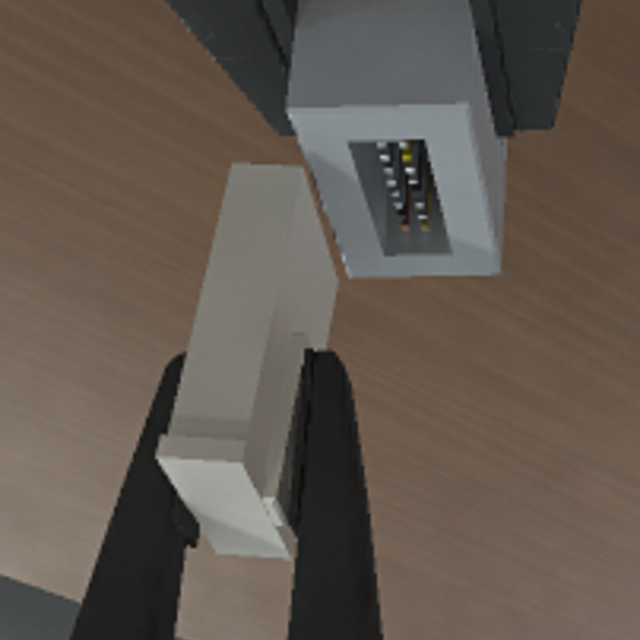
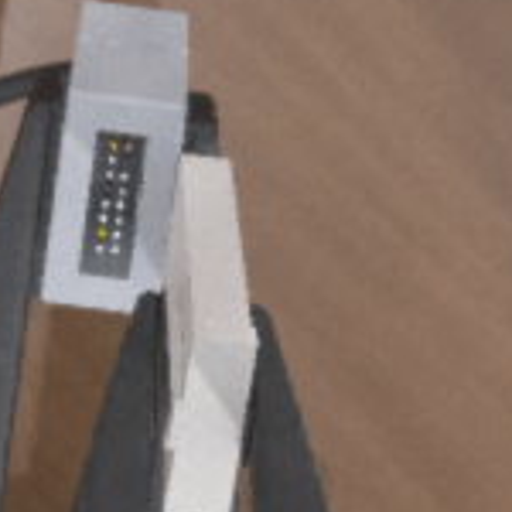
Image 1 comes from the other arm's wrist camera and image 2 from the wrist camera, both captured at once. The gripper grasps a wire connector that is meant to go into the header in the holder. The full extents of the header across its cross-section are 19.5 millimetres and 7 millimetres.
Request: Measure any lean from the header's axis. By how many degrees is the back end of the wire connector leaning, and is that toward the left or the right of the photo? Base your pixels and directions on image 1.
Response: 5°, toward the left.

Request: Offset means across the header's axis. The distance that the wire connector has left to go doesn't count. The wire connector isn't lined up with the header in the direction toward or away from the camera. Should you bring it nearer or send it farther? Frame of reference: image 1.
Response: Nearer

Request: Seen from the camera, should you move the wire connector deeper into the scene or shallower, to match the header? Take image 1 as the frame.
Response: Shallower

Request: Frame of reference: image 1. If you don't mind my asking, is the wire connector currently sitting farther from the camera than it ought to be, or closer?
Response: farther

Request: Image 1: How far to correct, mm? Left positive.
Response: -10.5 mm

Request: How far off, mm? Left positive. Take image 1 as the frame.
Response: 10.5 mm

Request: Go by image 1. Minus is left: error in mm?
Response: -10.5 mm
